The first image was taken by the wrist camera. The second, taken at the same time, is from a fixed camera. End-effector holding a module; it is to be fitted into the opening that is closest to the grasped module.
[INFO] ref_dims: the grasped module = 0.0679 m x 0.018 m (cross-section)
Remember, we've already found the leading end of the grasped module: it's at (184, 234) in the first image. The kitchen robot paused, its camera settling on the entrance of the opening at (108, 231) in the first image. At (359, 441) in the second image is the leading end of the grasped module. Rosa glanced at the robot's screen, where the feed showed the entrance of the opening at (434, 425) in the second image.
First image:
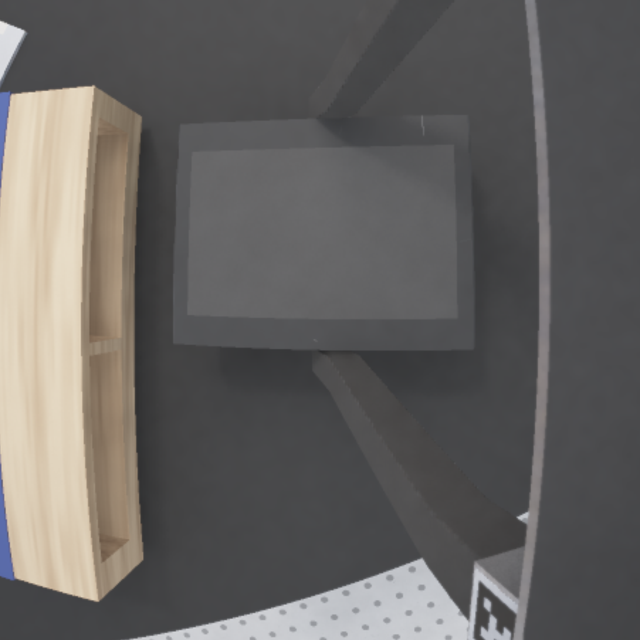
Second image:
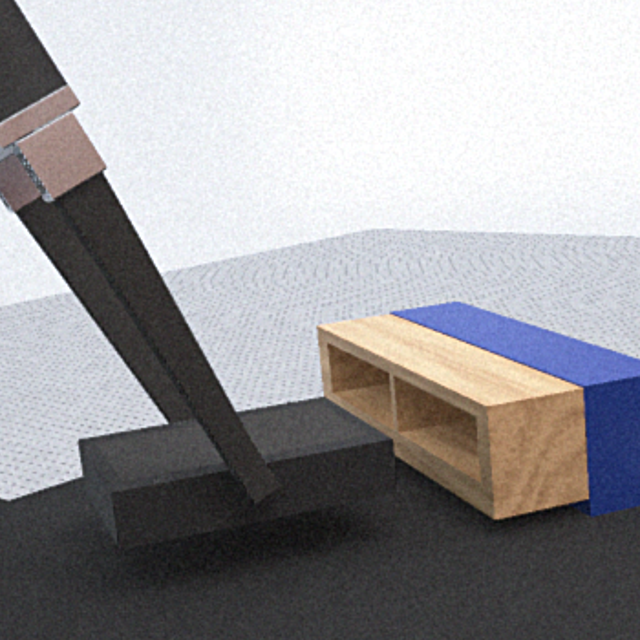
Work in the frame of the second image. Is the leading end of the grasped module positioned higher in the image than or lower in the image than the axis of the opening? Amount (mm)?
lower, 0.5 mm

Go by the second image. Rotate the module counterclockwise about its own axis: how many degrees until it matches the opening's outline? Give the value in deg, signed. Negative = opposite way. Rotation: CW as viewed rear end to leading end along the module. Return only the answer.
0

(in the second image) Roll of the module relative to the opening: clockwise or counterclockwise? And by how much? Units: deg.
0°

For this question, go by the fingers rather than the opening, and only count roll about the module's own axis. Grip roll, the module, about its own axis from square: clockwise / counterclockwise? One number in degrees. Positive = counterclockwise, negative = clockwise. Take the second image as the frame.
-6
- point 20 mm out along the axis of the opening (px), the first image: (162, 231)
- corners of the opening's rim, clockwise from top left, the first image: (99, 117), (128, 133), (121, 337), (89, 342)
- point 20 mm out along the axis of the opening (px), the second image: (380, 435)
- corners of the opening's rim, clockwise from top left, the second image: (393, 375), (476, 416), (480, 482), (398, 433)
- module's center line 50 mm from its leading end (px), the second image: (217, 468)
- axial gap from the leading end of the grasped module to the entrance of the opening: 27.5 mm
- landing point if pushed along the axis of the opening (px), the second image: (433, 426)
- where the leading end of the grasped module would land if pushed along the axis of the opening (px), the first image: (109, 234)

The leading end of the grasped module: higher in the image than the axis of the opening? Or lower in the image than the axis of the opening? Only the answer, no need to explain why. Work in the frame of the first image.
lower
